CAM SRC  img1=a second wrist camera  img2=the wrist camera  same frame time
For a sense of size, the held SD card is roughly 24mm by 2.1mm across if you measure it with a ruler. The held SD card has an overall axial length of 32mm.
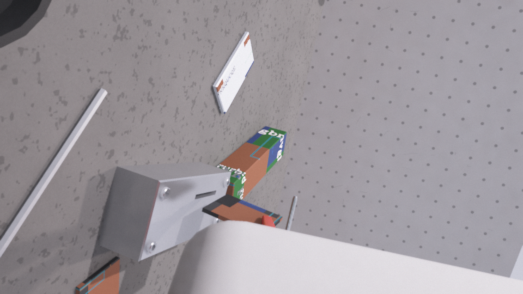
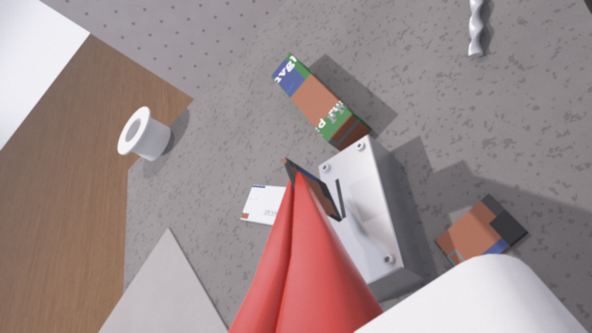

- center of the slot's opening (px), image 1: (206, 194)
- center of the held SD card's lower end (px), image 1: (214, 202)
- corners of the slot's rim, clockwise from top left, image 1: (195, 194), (216, 190), (215, 194), (194, 199)
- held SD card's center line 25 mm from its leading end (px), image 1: (259, 221)
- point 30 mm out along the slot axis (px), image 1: (259, 213)
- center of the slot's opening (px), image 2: (340, 198)
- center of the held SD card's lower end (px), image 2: (332, 202)
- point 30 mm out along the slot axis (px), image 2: (301, 173)
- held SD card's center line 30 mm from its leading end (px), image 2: (293, 178)
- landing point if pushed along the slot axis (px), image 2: (343, 209)
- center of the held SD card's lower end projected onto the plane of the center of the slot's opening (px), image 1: (199, 196)
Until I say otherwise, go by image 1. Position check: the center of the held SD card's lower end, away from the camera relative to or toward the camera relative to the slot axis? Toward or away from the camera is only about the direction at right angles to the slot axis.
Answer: toward
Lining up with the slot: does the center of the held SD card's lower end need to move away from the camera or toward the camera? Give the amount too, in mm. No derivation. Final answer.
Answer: away, 6.7 mm
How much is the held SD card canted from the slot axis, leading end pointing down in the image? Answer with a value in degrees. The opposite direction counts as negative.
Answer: -3
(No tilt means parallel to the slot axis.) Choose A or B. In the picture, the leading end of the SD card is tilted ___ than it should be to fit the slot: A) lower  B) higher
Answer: B
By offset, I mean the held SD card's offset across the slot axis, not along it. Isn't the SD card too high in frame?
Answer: No
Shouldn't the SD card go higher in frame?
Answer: Yes
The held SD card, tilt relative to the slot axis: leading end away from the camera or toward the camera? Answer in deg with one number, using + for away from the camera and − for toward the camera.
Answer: 2
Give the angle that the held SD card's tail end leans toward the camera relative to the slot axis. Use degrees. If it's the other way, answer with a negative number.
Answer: 2
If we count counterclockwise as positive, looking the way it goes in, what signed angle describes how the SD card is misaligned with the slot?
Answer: 11°
